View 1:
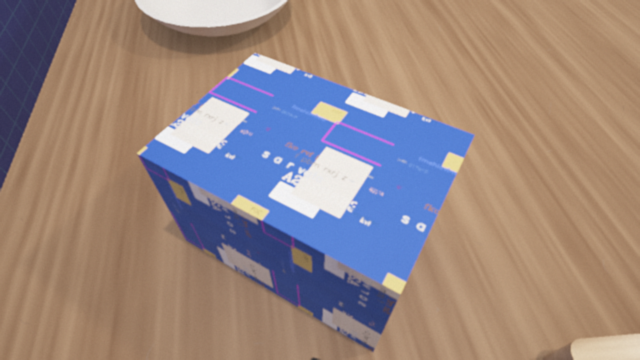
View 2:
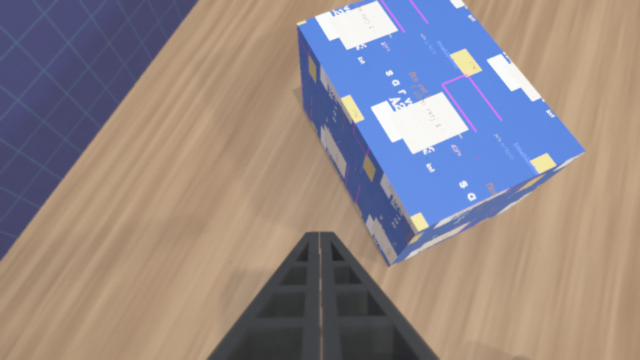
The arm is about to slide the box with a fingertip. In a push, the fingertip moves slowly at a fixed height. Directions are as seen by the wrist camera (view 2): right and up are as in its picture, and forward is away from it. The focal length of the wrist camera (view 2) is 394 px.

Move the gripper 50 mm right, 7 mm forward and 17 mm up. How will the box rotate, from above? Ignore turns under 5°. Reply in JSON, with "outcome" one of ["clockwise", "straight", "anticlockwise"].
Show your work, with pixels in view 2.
The push goes from (319, 242) to (458, 192).
In view 2, it goes mostly right.
The center of mass is at (412, 124). Projected to the push's height, it's at (426, 89).
The push's line passes below the center of mass.
Pushing right, below the center of mass, turns it counterclockwise.
Answer: {"outcome": "anticlockwise"}
